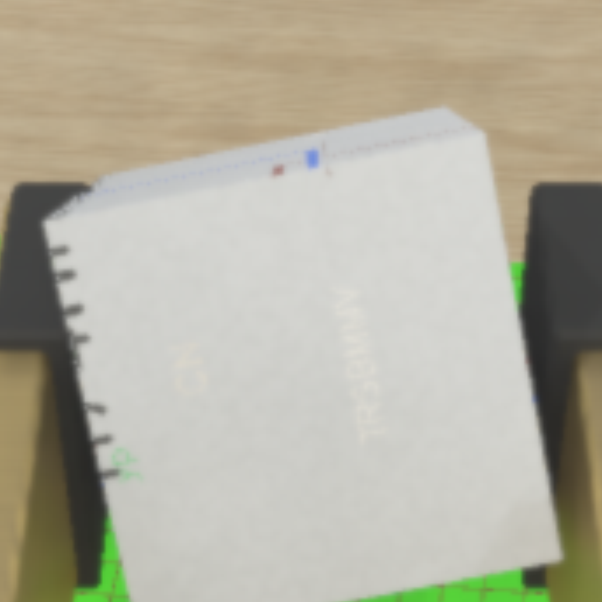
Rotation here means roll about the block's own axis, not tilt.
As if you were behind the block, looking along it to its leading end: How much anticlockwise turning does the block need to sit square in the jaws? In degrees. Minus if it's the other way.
-11.4
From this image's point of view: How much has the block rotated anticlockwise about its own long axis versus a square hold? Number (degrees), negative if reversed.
+11.4
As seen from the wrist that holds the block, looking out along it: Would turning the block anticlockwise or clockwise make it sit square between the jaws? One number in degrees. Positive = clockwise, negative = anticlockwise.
+11.4
